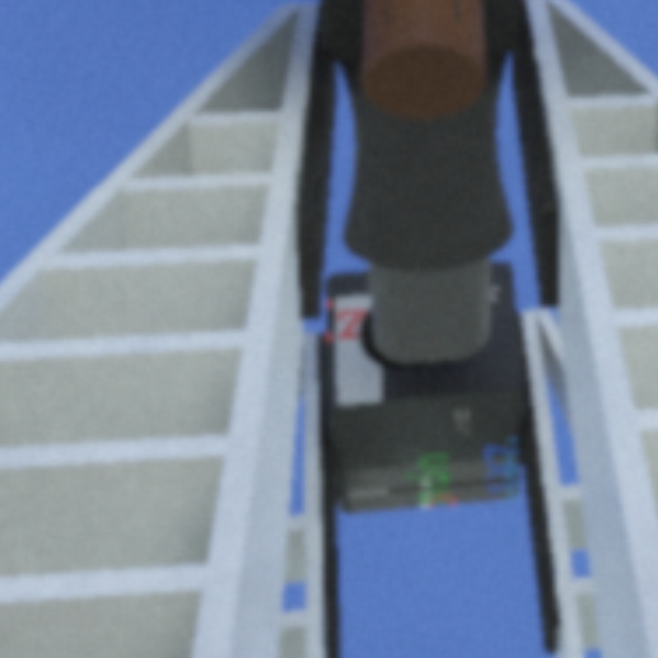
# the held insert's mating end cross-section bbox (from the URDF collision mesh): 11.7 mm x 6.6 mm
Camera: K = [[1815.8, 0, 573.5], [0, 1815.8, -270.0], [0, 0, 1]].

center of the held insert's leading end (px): (431, 332)
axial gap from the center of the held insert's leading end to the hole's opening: 6 mm
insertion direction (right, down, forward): [-0.04, 0.74, 0.67]
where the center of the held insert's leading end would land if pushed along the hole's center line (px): (432, 360)

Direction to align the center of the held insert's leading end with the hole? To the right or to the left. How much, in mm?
left, 1 mm

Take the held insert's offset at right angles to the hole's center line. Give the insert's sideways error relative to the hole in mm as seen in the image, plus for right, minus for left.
+1 mm

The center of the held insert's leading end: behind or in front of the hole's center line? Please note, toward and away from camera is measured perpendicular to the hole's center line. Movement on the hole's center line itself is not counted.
in front

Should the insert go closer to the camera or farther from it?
Farther
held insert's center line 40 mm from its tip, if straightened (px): (423, 93)
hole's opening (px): (422, 329)

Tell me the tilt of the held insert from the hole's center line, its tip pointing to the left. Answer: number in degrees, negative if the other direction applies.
0.2
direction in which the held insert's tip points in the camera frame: [-0.04, 0.74, 0.67]
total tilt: 0.2°
